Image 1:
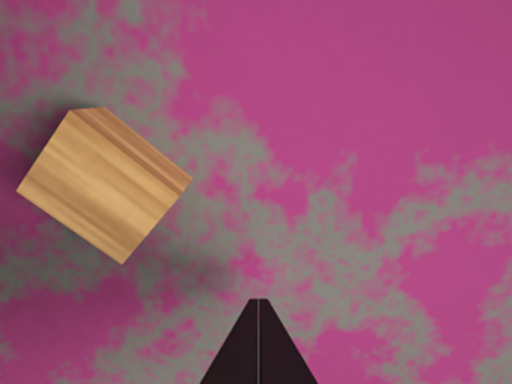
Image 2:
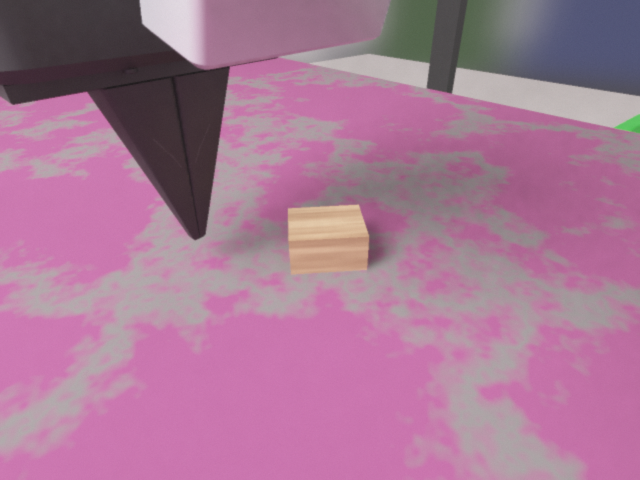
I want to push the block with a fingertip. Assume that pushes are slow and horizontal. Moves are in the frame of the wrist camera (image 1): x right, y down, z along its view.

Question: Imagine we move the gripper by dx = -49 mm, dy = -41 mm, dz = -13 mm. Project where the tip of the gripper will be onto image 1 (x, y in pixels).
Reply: [106, 189]

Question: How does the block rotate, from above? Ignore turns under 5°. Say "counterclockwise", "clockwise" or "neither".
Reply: neither

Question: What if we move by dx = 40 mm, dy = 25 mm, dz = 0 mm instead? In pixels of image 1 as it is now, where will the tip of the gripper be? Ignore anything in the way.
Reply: [367, 371]
